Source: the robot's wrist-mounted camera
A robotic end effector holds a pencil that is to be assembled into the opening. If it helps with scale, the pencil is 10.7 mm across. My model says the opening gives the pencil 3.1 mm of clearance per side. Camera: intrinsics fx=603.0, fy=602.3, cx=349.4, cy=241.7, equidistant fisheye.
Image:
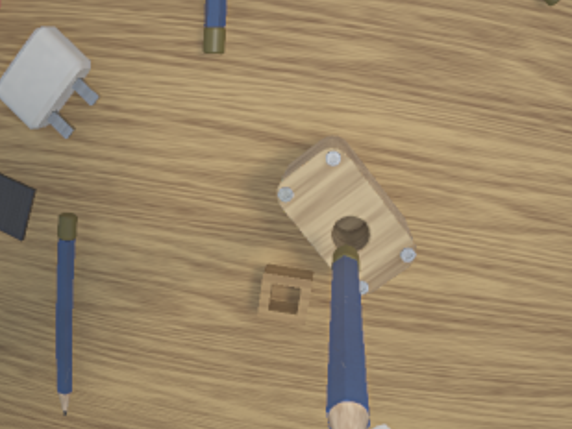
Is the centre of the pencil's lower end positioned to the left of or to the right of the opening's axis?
Left
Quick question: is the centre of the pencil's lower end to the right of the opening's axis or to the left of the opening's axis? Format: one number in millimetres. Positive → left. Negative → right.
2.4
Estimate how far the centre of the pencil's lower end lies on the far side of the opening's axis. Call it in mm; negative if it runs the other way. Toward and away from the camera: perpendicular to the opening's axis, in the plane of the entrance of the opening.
0.2
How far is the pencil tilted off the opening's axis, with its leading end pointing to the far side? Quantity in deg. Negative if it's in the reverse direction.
0.3
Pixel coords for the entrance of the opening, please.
(350, 234)
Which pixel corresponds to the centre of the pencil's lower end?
(345, 257)
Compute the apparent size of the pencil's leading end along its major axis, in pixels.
22 px
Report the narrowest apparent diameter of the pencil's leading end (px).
21 px
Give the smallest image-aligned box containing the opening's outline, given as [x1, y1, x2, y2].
[331, 216, 369, 253]
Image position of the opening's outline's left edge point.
(331, 235)
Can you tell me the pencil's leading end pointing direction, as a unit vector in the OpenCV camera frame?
[-0.01, -0.30, 0.95]
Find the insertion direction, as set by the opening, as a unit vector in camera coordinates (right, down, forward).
[-0.01, -0.31, 0.95]
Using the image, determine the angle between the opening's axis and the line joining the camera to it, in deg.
17.1°
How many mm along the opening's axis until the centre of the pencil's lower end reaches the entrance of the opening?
Can't tell exactly at this size: about 8 to 35 mm. A closer look would help.
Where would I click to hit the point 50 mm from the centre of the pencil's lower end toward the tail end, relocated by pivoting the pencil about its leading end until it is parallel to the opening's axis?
(347, 309)
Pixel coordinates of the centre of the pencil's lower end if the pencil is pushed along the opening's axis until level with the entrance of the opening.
(345, 235)
